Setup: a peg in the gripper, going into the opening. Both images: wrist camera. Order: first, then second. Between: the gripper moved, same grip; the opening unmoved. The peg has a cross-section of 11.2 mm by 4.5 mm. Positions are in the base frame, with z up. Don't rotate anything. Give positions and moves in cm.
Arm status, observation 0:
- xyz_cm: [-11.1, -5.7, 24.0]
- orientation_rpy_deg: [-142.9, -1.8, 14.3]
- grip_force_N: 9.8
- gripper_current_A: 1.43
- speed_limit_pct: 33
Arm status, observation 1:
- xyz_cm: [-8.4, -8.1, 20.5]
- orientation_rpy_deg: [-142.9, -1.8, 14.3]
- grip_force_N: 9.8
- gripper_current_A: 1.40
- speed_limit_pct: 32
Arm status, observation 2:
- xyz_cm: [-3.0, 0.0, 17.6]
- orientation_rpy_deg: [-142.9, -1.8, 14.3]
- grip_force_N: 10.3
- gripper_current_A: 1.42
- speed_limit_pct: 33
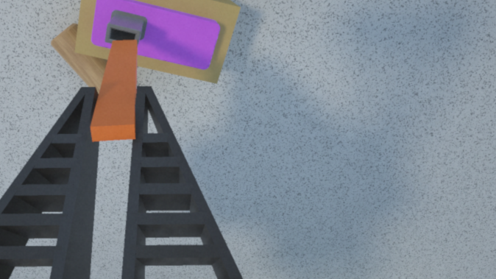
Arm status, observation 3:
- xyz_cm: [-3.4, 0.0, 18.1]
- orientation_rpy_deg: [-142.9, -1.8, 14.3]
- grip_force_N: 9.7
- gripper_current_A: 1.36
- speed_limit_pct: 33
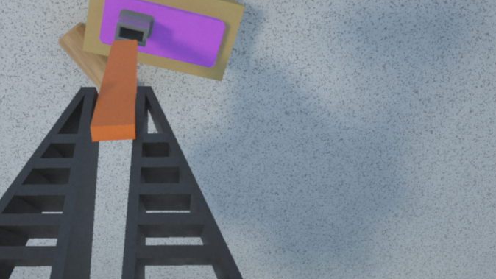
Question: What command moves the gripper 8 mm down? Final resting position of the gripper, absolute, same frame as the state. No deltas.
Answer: [-3.4, 0.0, 17.3]
